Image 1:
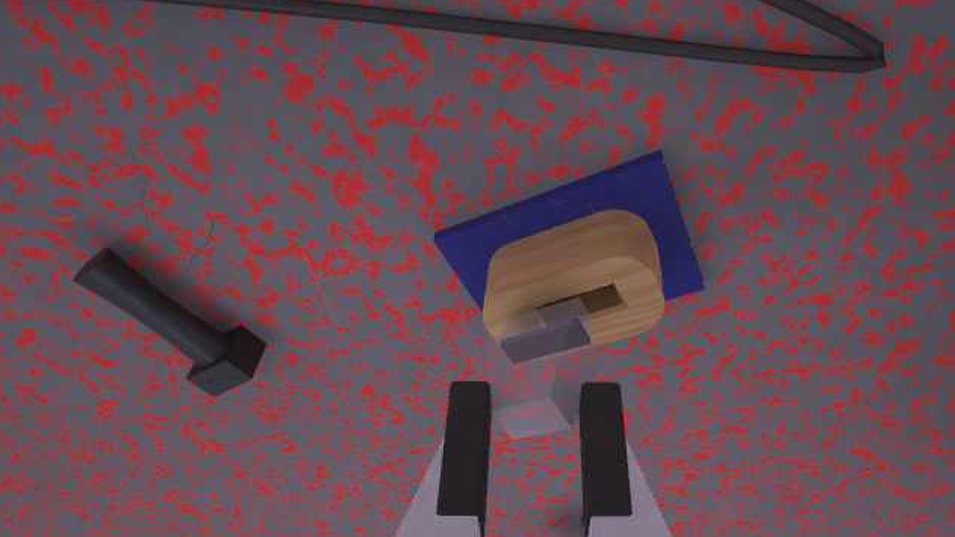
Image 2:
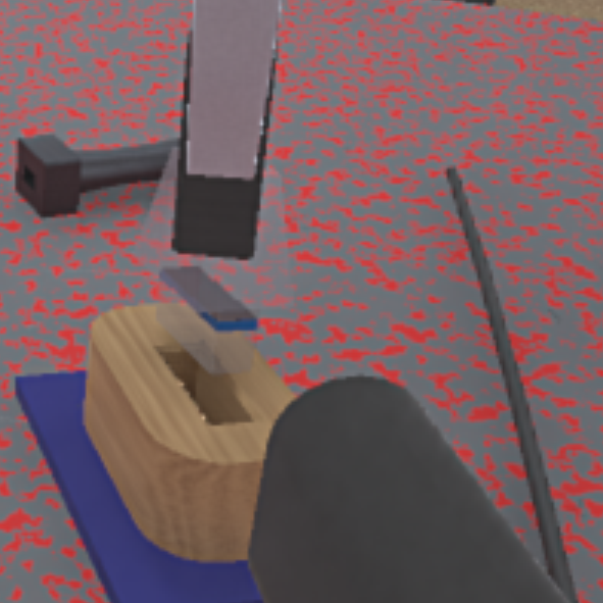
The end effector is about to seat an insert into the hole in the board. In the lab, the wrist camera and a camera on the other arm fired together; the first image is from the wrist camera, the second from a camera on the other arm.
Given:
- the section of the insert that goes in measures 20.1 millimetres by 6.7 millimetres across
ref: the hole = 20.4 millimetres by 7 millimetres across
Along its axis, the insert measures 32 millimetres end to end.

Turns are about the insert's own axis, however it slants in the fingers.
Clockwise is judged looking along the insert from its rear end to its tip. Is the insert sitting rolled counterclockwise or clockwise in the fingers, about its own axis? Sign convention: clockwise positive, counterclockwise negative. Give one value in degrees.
-28
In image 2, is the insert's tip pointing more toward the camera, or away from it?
Away
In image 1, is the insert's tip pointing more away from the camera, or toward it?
Away
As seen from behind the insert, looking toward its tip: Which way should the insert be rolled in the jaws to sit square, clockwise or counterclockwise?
Clockwise
